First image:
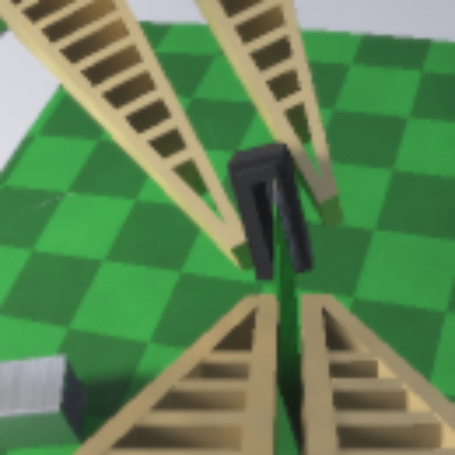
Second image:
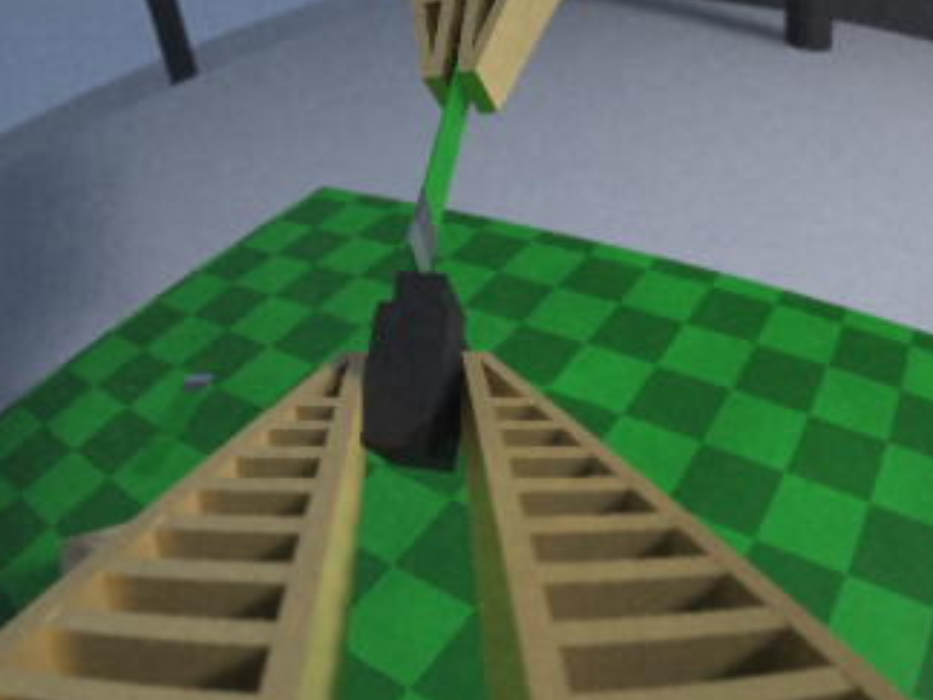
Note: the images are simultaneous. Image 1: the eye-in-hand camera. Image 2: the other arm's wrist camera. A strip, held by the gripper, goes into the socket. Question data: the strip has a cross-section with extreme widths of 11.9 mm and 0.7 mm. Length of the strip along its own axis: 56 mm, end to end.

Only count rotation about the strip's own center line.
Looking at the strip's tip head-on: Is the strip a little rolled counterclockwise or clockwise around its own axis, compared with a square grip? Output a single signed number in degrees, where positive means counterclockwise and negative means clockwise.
-13.3
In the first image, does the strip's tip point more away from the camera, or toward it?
Away
